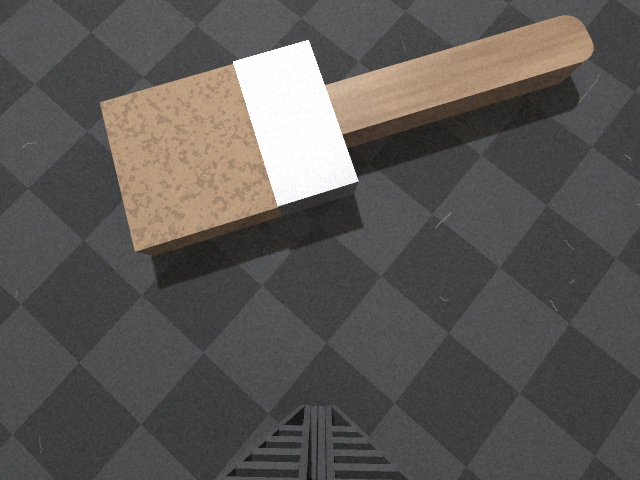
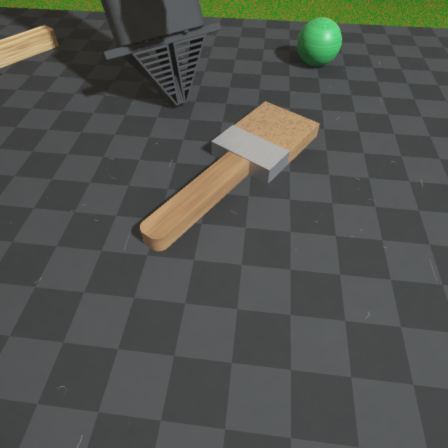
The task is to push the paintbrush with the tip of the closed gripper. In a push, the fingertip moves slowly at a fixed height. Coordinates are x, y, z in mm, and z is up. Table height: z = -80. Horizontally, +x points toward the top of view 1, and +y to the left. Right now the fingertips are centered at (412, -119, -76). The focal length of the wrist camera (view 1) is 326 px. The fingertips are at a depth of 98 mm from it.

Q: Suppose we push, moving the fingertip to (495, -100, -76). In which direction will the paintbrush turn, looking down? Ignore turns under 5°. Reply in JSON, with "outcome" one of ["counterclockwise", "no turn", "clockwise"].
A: {"outcome": "clockwise"}

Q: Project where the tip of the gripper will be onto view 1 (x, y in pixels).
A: (262, 150)

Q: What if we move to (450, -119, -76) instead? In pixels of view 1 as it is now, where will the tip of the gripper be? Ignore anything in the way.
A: (318, 283)

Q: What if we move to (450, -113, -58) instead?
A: (295, 281)
